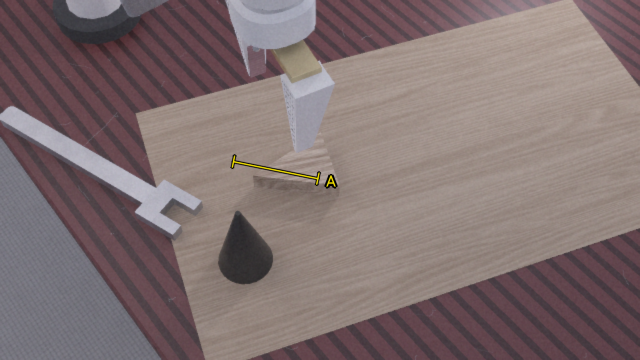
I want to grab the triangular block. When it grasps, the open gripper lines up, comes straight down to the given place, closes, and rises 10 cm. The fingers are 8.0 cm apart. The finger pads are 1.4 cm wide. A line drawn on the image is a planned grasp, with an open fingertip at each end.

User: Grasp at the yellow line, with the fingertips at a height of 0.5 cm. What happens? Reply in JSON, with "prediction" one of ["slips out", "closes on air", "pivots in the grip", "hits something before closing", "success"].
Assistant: {"prediction": "hits something before closing"}
